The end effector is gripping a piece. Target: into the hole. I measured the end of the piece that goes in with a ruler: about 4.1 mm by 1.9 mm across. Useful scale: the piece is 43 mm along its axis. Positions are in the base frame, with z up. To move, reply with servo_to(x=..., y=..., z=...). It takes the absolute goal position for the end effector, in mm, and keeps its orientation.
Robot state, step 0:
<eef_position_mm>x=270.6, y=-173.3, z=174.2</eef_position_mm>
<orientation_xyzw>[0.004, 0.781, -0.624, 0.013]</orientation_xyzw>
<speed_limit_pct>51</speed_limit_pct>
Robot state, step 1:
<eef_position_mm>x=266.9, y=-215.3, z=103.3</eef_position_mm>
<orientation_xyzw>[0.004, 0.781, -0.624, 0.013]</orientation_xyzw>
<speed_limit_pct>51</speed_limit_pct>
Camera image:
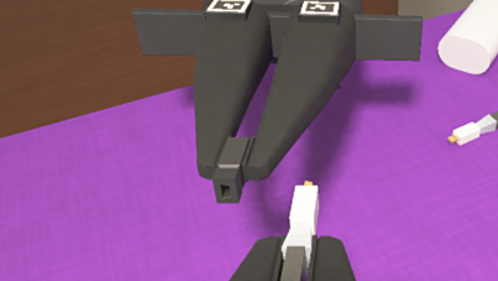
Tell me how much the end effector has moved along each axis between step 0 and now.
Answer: x=-3.7, y=-42.0, z=-70.9
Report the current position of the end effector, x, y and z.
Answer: x=266.9, y=-215.3, z=103.3
